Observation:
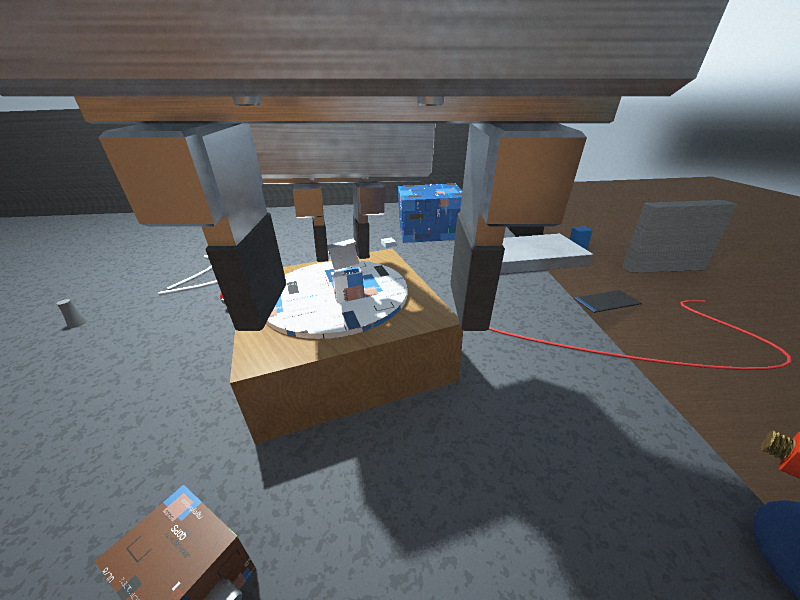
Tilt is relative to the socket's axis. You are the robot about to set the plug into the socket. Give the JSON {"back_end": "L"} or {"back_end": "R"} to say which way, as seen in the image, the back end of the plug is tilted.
{"back_end": "L"}
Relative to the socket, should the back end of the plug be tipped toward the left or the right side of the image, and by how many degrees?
Toward the right side, 6 degrees
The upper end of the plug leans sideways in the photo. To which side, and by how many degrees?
Left, 6°
